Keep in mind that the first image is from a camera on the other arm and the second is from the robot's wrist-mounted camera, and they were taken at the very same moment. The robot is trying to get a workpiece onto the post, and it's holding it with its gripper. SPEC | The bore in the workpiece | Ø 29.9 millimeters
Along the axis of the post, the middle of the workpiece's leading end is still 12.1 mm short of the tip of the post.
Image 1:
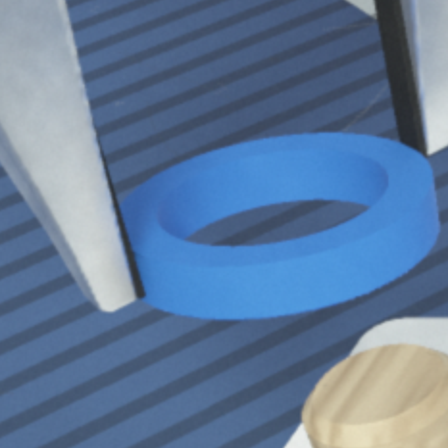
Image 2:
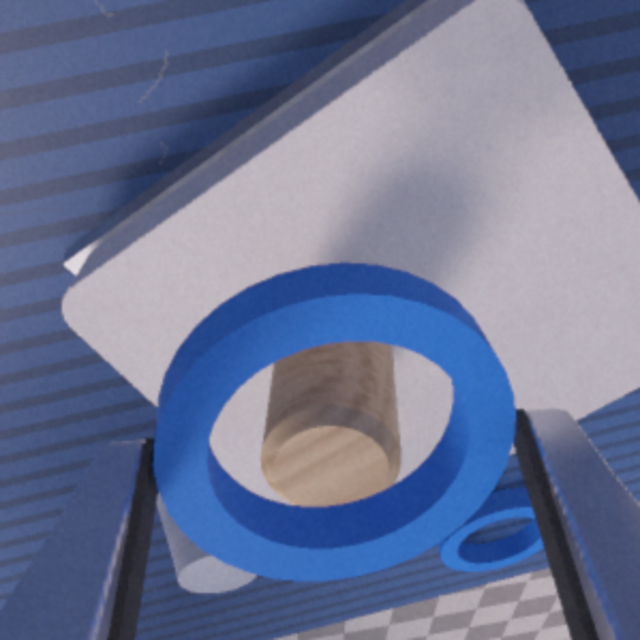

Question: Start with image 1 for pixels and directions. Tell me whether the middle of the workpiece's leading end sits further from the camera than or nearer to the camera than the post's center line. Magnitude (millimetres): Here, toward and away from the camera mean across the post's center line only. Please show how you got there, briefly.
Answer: Image 1: leading end at [281, 247], post at [377, 383]
Image 2: leading end at [332, 413], post at [331, 471]
Let g be the gap along the axis, d the offset away from image 1's camera, and s the offset to the right in image 1
s ≈ -5.7 mm
In image 1 it looks 20.5 mm out along the axis: 0.85 g + 0.53 d + 0.01 s = 20.5
In image 2 it looks -6.8 mm out along the axis: 0.68 g - 0.71 d + 0.21 s = -6.8
Solving: g = 12.1 mm, d = 19.4 mm
Answer: further, 19.4 mm
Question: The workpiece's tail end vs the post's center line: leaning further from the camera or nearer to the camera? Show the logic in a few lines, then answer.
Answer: If it were straight, the workpiece would be seen about 63° from end-on
It's seen about 66° from end-on
Its tail end leans 66 - 63 = 3° further from the camera, so its leading end points nearer to the camera
Answer: further
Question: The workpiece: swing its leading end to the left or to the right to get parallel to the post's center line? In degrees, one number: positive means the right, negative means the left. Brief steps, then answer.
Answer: Leading end at [281, 247]
10 mm back along its center line: [268, 175]
If it were straight, that would be at [257, 180]
The difference has a component of 12.3 px to the right
At about 7.94 px/mm, that's 12.3 / 7.94 = 1.5 mm
Its tail end leans asin(1.5 / 10) = 9° that way, so its leading end points to the left
Answer: 9
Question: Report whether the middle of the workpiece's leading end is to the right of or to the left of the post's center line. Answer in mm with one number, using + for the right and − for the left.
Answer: -5.7
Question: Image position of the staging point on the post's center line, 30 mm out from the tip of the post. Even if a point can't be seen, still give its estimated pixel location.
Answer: [305, 173]
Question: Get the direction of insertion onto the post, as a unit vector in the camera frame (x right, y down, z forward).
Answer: [0.28, 0.77, 0.57]
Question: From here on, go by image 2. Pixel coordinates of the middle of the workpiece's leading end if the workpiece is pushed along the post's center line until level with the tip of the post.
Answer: [334, 356]
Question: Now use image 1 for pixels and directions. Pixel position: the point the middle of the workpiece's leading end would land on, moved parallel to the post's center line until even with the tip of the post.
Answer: [309, 324]
